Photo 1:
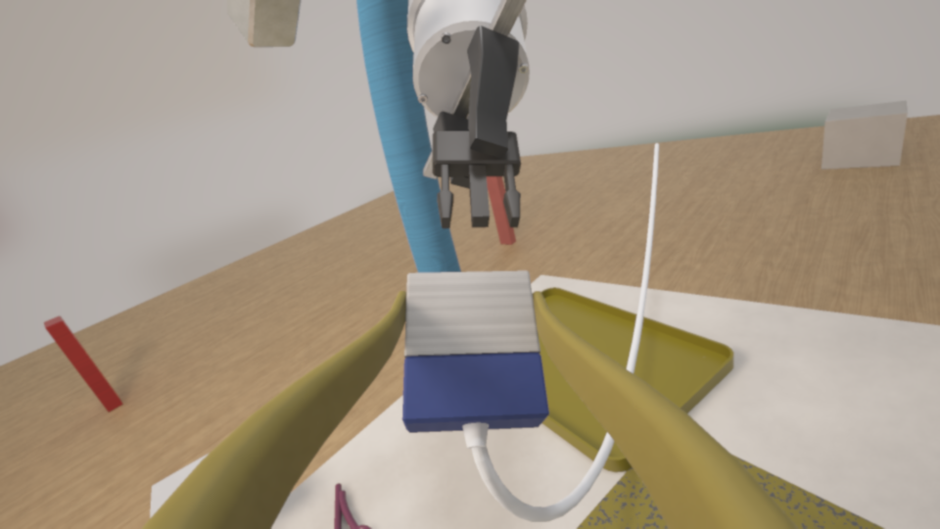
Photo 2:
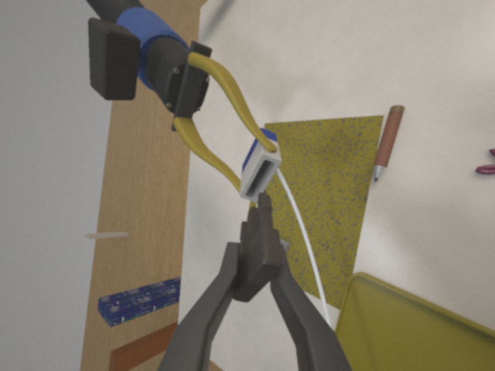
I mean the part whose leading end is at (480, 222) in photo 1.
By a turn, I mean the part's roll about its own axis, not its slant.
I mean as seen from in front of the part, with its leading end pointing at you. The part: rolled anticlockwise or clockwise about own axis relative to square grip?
Anticlockwise
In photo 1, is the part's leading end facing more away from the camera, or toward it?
Toward
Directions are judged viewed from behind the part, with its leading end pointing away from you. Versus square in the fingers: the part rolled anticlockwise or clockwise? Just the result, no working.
Clockwise
